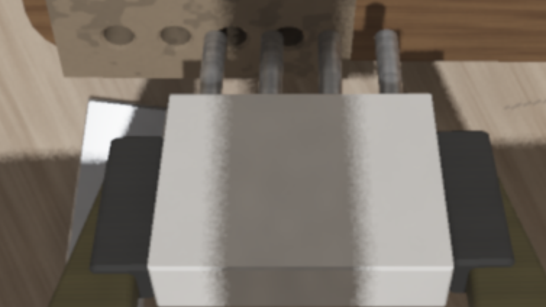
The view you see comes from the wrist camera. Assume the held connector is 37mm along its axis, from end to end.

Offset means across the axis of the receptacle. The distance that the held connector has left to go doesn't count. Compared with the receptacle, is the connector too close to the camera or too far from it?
Too close
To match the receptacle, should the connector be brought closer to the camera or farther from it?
Farther
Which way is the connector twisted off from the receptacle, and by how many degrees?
Counterclockwise, 2°
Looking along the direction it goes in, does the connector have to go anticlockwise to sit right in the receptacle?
No
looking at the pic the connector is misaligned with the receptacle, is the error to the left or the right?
to the right
